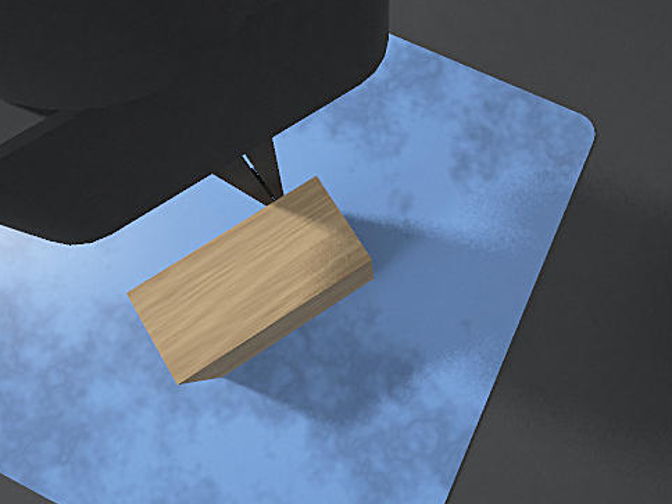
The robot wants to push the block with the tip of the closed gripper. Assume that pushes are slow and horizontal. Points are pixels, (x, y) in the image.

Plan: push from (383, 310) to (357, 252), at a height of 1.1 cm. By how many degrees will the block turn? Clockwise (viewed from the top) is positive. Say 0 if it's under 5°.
-20
